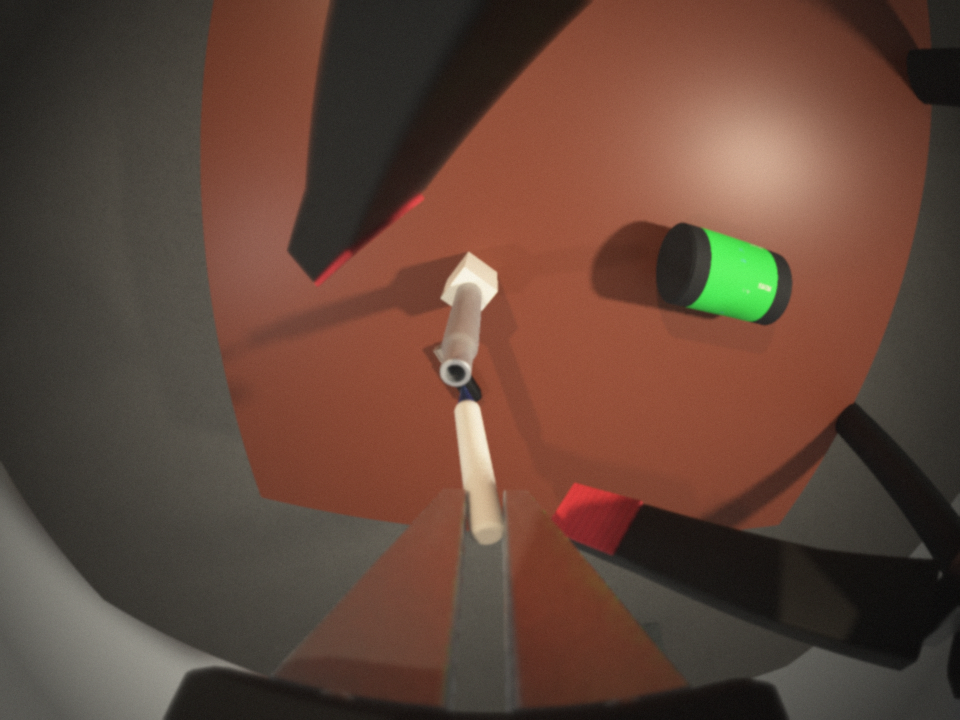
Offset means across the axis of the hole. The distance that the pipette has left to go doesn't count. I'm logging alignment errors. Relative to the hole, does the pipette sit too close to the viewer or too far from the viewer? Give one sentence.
It sits too far from the viewer.
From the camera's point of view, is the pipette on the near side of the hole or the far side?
The far side.
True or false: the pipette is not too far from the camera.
False
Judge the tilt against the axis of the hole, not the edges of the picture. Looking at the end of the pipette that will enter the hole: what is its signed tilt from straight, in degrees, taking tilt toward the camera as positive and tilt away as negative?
-2°
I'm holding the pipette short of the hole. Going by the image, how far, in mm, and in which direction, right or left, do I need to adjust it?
3.8 mm, left
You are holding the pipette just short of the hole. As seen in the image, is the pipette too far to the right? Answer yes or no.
Yes
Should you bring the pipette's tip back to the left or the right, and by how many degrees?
The right, 8°
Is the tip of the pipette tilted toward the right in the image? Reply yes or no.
no
